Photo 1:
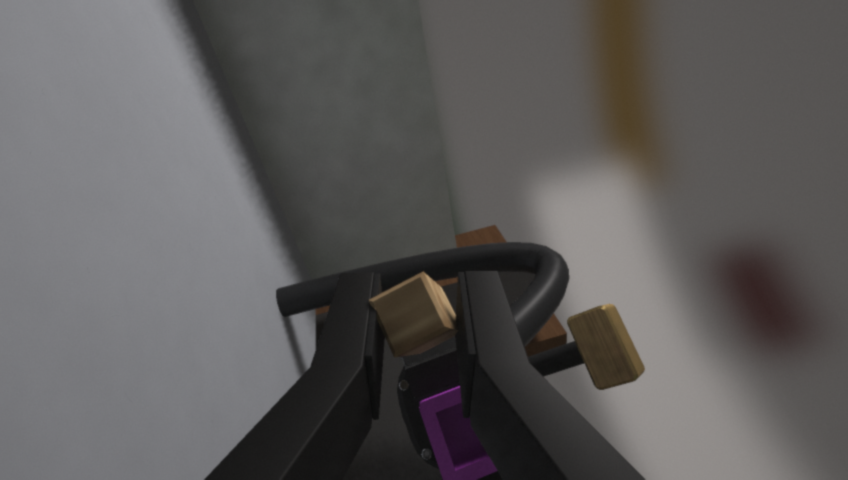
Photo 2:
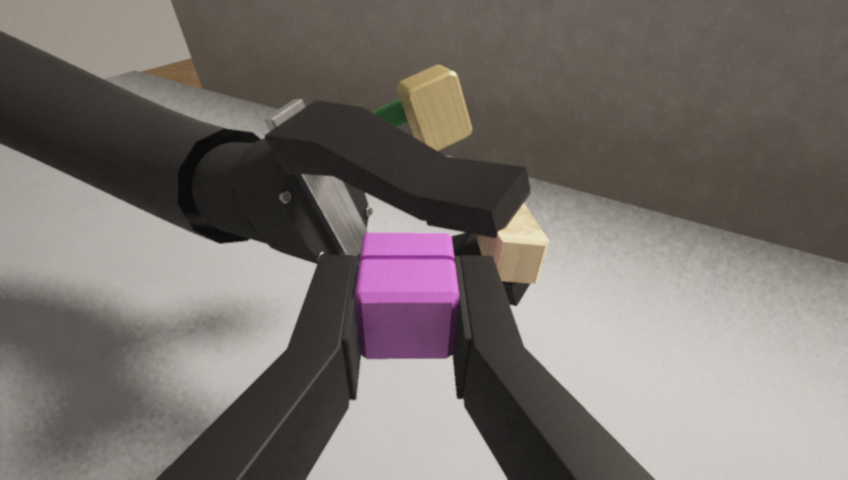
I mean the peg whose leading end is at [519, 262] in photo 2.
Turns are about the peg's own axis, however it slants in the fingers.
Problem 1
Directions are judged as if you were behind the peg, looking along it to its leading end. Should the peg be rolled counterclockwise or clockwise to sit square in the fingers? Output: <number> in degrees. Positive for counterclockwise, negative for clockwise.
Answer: -25
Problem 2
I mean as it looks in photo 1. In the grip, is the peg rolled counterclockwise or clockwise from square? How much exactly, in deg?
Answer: 25° counterclockwise
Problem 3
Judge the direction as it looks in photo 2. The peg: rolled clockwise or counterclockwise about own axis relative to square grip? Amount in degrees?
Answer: 25° clockwise
